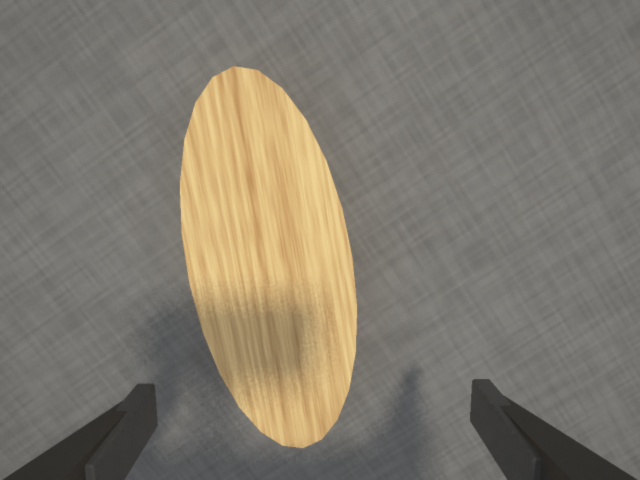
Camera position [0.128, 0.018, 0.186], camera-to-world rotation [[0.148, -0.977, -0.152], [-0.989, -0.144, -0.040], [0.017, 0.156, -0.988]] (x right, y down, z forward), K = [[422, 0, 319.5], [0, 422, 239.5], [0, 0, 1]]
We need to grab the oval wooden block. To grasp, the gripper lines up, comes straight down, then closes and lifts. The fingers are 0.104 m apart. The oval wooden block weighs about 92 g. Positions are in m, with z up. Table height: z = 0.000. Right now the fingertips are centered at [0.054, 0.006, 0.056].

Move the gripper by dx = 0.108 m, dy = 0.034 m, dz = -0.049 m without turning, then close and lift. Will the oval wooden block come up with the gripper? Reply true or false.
false

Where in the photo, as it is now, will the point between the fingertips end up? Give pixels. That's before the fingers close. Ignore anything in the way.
[269, 82]

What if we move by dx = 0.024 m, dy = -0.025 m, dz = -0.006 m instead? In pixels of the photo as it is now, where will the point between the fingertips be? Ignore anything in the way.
[399, 336]

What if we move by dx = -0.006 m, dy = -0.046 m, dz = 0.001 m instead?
[447, 438]

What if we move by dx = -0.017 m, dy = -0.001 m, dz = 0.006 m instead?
[310, 459]

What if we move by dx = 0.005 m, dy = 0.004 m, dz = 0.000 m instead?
[304, 386]

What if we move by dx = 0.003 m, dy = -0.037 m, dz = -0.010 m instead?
[419, 393]
